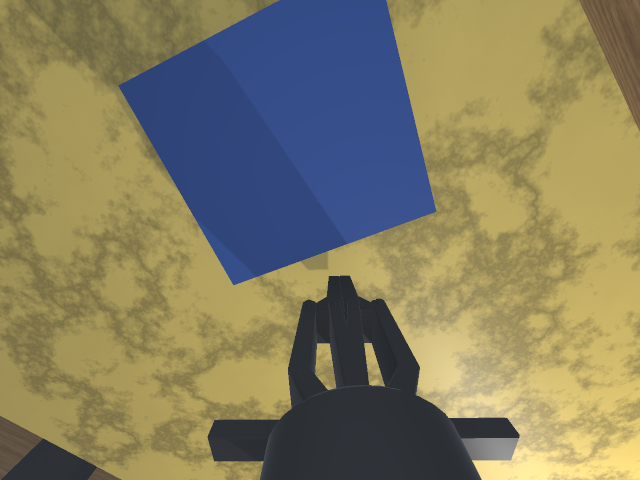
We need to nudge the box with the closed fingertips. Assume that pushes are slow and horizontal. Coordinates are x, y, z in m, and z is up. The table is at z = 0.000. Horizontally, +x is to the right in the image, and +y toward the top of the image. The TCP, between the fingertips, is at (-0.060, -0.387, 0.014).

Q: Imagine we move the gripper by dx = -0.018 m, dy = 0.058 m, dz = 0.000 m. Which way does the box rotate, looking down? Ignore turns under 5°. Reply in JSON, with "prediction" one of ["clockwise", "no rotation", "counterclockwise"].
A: {"prediction": "no rotation"}

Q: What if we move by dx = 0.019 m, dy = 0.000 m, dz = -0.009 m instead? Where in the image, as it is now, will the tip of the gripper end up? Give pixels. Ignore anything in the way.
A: (363, 284)

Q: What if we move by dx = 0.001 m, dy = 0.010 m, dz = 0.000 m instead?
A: (340, 278)

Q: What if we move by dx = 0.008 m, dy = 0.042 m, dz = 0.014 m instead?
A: (355, 243)
